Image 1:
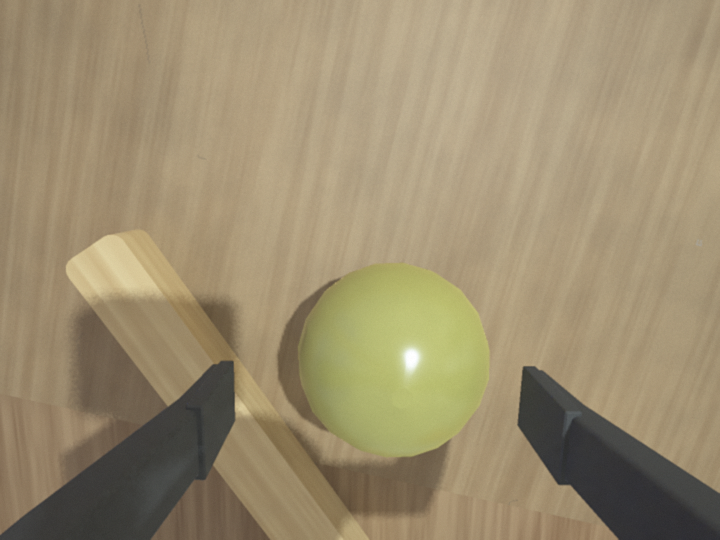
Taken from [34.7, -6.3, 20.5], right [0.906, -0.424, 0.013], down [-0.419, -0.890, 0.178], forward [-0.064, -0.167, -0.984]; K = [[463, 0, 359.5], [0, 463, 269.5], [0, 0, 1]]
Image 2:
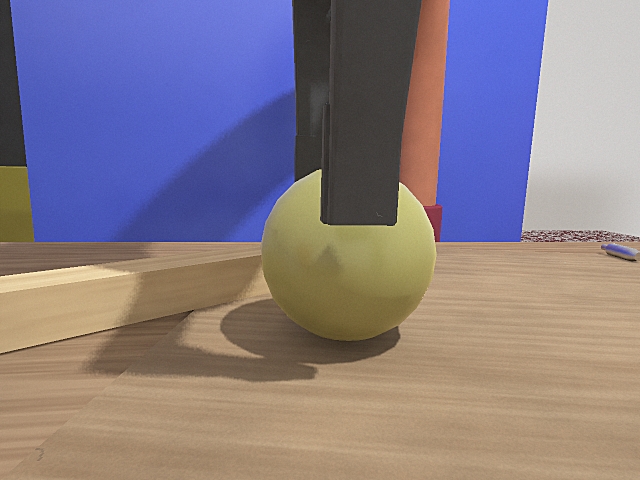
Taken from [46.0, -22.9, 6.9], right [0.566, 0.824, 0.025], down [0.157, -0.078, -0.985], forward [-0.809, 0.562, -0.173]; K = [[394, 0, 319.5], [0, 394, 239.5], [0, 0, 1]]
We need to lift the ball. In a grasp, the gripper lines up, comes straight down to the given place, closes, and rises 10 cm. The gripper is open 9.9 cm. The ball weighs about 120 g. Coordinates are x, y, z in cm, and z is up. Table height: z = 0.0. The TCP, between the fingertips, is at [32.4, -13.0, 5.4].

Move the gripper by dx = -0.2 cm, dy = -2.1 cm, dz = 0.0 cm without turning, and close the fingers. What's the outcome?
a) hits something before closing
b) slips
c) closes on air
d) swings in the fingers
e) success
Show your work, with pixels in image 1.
Open fingertips: [257, 444] and [535, 448]
Their height above the table: 5.4 cm
Way in: clear.
The fingers overlap it by 1.3 cm from their tips.
They meet a corner or a slope.
That's too steep for friction to hold.
Answer: b
